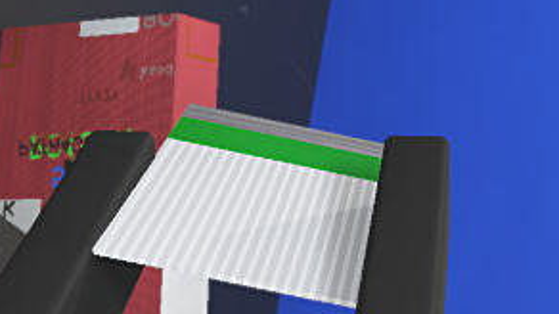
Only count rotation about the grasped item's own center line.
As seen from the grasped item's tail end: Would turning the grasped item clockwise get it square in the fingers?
no

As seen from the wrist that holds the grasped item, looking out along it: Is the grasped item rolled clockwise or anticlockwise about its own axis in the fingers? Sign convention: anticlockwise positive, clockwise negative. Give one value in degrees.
-12

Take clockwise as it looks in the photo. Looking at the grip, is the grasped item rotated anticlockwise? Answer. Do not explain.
no

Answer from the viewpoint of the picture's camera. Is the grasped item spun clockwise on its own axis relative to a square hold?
yes
